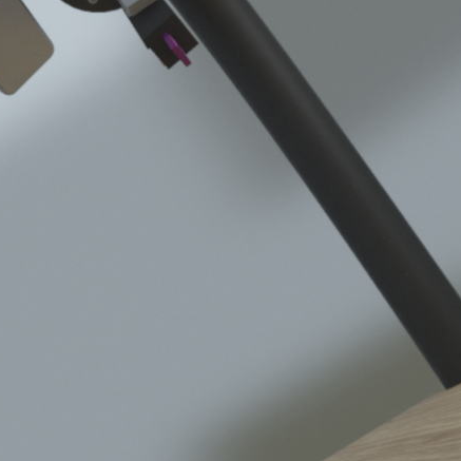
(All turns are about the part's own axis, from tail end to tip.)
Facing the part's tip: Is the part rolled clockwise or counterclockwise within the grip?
counterclockwise
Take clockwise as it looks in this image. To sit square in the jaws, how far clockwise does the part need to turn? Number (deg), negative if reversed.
8
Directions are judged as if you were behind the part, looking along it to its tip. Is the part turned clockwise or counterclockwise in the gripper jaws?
clockwise
